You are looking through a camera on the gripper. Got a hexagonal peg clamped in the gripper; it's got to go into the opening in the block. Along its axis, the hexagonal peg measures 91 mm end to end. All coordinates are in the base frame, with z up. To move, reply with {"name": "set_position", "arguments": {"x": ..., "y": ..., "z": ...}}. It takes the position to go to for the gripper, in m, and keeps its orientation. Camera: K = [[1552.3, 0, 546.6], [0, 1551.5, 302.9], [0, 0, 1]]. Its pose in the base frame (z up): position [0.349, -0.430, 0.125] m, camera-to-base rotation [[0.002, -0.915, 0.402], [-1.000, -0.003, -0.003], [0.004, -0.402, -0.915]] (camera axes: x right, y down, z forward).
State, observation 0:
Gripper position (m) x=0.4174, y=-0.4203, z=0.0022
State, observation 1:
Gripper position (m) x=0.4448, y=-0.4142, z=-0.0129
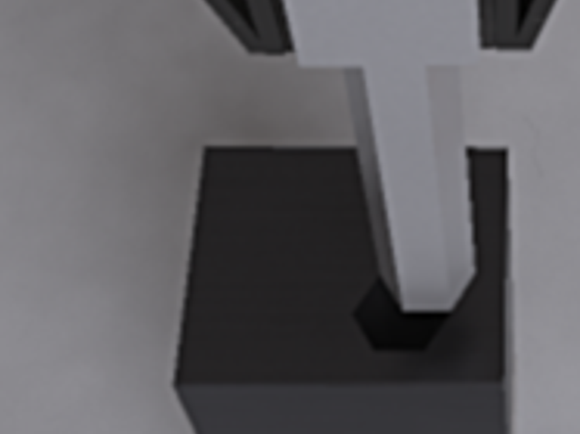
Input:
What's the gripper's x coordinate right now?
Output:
0.4448

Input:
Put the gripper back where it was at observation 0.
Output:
{"name": "set_position", "arguments": {"x": 0.4174, "y": -0.4203, "z": 0.0022}}

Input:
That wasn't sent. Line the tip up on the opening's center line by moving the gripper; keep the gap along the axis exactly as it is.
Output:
{"name": "set_position", "arguments": {"x": 0.4440, "y": -0.4096, "z": -0.0128}}

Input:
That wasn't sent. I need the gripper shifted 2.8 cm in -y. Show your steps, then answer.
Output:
Now at x=0.4448, y=-0.4142, z=-0.0129
Move by x=0.0000, y=-0.0280, z=0.0000
x: 0.4448 + 0.0000 = 0.4448
y: -0.4142 - 0.0280 = -0.4422
z: -0.0129 + 0.0000 = -0.0129
Final answer: {"name": "set_position", "arguments": {"x": 0.4448, "y": -0.4422, "z": -0.0129}}
